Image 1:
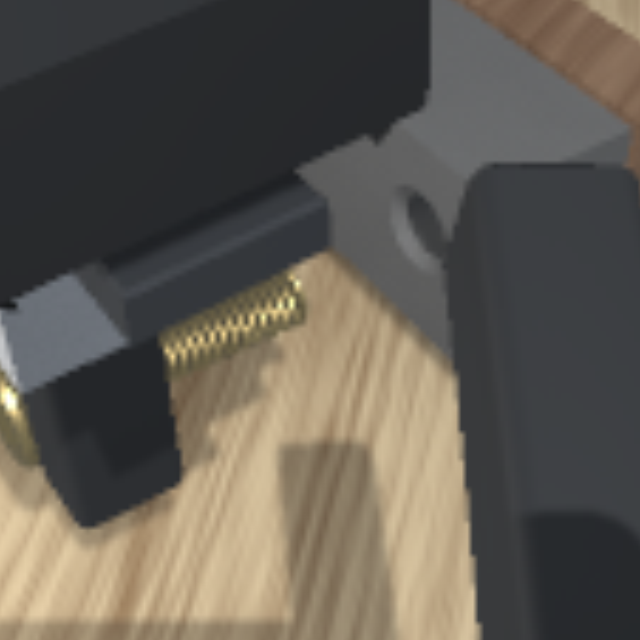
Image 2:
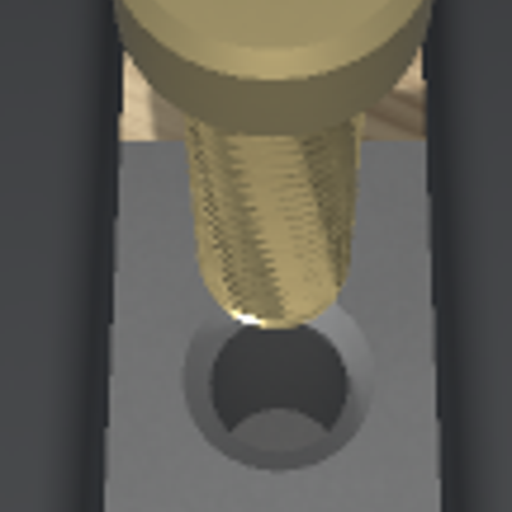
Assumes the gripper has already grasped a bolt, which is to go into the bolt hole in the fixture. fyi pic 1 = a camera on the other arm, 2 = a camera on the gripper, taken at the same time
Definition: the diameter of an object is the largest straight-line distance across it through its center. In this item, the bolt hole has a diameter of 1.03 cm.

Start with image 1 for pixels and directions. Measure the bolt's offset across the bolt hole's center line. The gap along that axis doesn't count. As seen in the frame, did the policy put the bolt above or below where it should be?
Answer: Below
